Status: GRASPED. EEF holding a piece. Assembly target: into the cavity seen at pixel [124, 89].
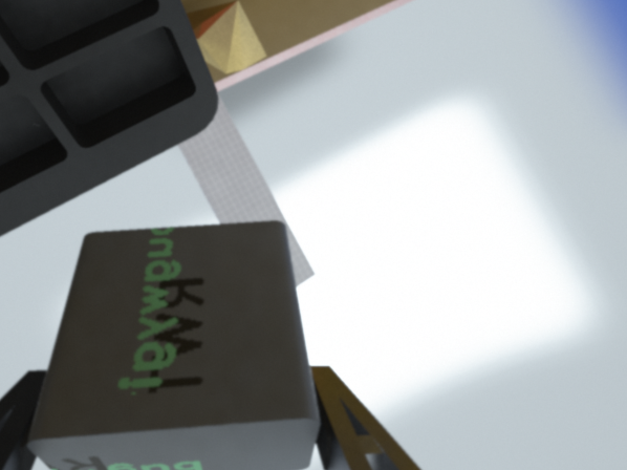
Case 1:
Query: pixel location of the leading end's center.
[190, 263]

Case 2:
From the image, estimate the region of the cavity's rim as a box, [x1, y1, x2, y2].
[35, 22, 198, 151]

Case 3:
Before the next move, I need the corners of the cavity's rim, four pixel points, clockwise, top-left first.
[35, 85], [168, 22], [198, 93], [82, 151]

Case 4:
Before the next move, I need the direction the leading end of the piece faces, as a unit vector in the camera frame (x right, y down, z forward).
[-0.07, -0.64, 0.76]

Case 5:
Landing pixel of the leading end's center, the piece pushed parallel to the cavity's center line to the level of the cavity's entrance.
[133, 128]

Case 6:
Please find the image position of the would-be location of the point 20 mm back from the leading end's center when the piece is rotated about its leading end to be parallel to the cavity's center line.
[227, 348]

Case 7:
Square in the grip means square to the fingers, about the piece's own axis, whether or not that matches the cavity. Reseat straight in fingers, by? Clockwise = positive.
+7.3°

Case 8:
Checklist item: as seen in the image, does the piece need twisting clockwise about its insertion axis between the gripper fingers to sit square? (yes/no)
Yes

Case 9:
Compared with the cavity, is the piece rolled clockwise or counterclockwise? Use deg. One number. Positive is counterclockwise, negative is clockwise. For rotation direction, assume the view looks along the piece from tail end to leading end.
-15.3

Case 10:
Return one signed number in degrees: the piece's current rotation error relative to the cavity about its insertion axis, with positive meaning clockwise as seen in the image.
15.3

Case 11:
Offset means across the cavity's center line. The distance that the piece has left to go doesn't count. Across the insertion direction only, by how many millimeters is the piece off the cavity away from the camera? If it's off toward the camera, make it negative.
+12.9 mm

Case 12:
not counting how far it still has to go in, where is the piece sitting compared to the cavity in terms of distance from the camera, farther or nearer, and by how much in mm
farther, 12.9 mm

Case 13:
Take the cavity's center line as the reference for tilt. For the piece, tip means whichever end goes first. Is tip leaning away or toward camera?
toward

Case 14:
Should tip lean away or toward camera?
away

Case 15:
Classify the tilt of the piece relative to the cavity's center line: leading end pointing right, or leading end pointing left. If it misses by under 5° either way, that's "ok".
Right

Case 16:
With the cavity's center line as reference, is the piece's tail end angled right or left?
Left

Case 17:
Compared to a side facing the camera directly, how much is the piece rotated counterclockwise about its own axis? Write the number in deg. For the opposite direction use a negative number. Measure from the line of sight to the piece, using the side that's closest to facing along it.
7.1
